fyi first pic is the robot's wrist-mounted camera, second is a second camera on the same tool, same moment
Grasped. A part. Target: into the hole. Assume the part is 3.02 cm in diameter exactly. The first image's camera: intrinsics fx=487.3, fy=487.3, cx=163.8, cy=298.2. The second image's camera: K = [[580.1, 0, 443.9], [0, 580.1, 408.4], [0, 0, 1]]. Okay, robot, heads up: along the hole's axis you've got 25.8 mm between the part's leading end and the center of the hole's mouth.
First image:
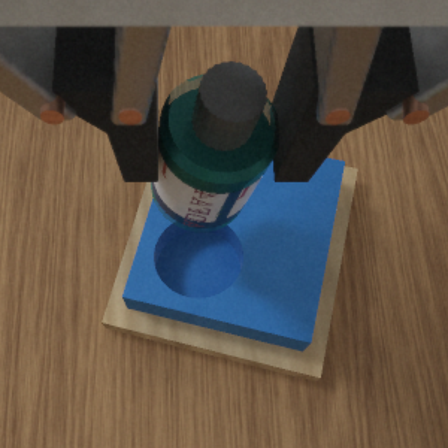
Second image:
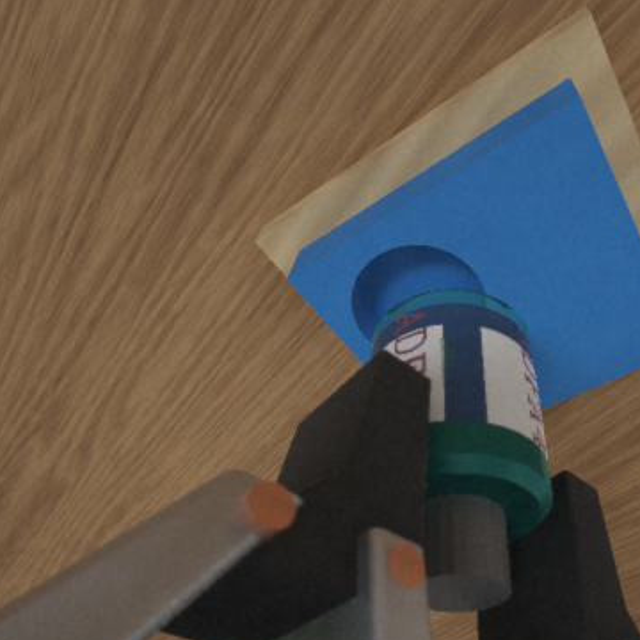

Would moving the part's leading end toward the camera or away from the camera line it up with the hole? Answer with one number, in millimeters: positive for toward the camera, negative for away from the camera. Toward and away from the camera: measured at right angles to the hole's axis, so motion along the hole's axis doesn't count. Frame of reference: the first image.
11.7
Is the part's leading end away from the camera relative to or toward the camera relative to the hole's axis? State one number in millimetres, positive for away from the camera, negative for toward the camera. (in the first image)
11.7
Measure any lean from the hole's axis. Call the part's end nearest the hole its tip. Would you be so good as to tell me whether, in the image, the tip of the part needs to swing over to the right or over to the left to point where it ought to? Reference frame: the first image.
It needs to swing 9° over to the right.
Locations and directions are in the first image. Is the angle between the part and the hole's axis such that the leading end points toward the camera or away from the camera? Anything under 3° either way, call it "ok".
away
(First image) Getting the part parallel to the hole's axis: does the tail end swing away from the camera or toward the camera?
away
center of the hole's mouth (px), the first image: (198, 255)
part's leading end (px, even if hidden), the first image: (198, 189)
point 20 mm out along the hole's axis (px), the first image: (198, 231)
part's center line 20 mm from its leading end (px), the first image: (209, 158)
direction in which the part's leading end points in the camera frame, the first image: [-0.09, 0.21, 0.97]
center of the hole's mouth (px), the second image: (419, 308)
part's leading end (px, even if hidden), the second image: (450, 342)
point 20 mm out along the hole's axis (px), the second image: (413, 359)
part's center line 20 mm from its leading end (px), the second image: (453, 425)
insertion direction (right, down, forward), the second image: [0.03, -0.67, 0.74]
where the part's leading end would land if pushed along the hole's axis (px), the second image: (452, 276)
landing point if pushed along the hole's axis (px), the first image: (197, 226)
